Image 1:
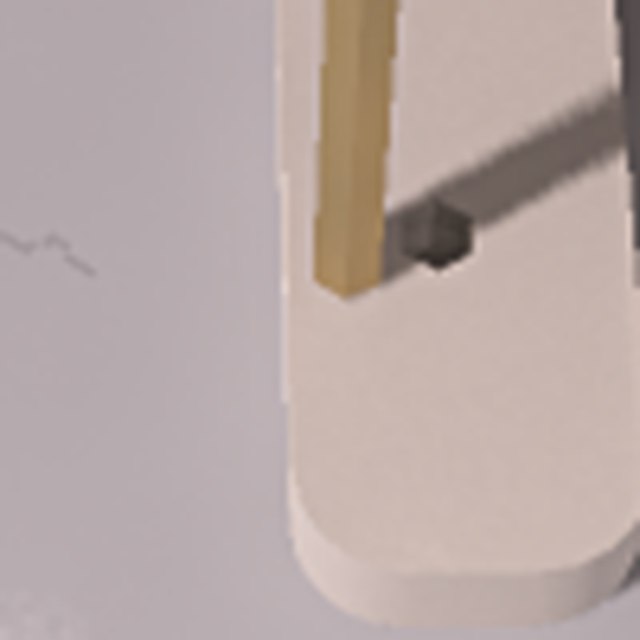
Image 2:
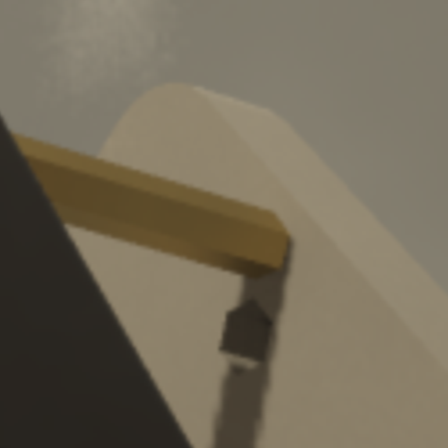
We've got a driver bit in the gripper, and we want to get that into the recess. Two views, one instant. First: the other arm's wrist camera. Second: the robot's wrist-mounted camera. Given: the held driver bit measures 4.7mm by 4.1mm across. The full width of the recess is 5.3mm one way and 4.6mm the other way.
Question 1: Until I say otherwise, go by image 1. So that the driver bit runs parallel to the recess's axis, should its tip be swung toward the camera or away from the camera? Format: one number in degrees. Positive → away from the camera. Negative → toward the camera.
0
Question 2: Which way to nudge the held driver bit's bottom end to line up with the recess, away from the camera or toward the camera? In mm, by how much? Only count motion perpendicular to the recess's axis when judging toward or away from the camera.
3.1 mm away
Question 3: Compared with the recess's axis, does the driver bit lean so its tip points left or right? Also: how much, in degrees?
0°
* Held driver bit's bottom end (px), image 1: (346, 269)
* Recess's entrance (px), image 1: (436, 235)
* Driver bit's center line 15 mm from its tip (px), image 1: (354, 134)
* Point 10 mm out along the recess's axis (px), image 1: (445, 145)
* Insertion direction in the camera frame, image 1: [-0.05, 0.50, 0.87]
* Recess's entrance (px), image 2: (245, 336)
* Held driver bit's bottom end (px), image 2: (268, 246)
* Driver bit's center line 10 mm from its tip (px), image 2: (145, 210)
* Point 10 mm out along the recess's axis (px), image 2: (121, 301)
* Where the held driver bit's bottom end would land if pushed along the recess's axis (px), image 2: (270, 247)
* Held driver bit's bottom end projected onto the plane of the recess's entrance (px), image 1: (346, 270)
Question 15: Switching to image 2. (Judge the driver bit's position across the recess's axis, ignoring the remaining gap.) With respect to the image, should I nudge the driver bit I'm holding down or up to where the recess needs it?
down
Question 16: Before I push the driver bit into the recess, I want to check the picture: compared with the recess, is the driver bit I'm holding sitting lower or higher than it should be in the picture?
higher
